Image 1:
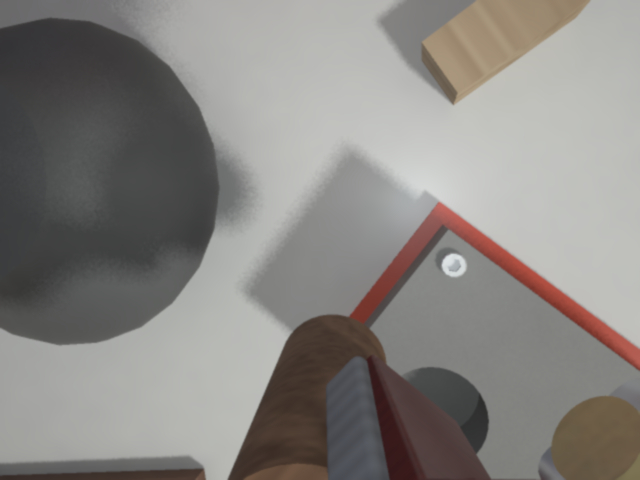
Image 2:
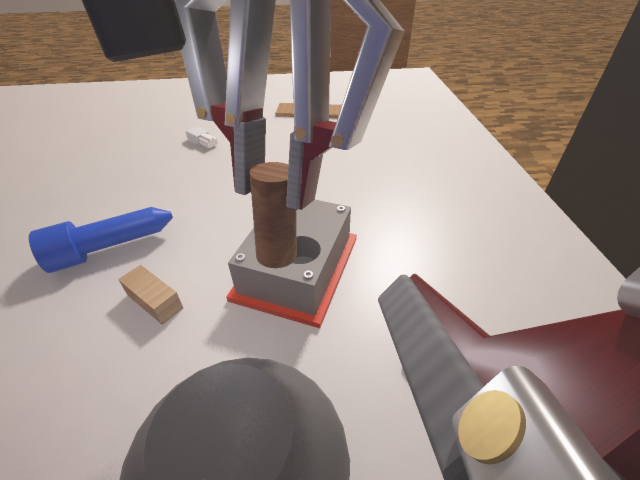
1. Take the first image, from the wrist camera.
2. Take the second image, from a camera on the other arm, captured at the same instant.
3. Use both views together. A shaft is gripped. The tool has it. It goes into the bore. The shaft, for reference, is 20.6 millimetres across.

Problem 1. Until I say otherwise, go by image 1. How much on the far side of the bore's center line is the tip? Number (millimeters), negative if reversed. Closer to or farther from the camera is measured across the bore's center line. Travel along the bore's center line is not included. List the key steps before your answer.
Image 1: tip at (333, 365), bore at (433, 418)
Image 2: tip at (276, 255), bore at (300, 249)
Let g be the gap along the axis, d the offset away from image 1's camera, and s the offset to the right in image 1
s ≈ -22.1 mm
In image 1 it looks -9.7 mm out along the axis: 0.4 g + 0.89 d + 0.21 s = -9.7
In image 2 it looks -2.2 mm out along the axis: 0.72 g + 0.05 d + 0.69 s = -2.2
Solving: g = 19.1 mm, d = -14.3 mm
Final answer: -14.3
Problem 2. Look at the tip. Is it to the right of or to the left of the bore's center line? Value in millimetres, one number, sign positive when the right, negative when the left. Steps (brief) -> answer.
Tip at (333, 365), bore at (433, 418)
Gap along the axis ≈ 19.4 mm
Pushed straight in, it lands at (347, 338)
Its miss has a component of 97.9 px to the left
Scale that way ≈ 4.44 px/mm
Offset = 97.9 / 4.44 = 22.0 mm
Final answer: -22.0
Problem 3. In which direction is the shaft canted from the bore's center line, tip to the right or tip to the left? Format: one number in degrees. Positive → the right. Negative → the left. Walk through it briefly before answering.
Tip at (333, 365)
30 mm back along its center line: (319, 457)
If it were straight, that would be at (295, 436)
The difference has a component of 26.6 px to the right
At about 7.4 px/mm, that's 26.6 / 7.4 = 3.6 mm
Its tail end leans asin(3.6 / 30) = 7° that way, so its tip points to the left
Final answer: -7
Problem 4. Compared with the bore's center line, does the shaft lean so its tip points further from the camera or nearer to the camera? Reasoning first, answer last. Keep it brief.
Tip at (333, 365)
30 mm back along its center line: (319, 457)
If it were straight, that would be at (295, 436)
The difference has a component of 15.6 px further from the camera
At about 7.1 px/mm, that's 15.6 / 7.1 = 2.2 mm
Its tail end leans asin(2.2 / 30) = 4° that way, so its tip points nearer to the camera
Final answer: Nearer
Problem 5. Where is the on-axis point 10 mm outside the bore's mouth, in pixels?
(434, 439)
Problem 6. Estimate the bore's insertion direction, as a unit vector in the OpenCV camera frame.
[0.19, -0.07, 0.98]
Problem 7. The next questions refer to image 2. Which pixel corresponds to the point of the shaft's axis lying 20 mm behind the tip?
(275, 222)
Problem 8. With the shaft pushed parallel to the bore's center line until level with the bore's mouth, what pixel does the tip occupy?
(279, 280)
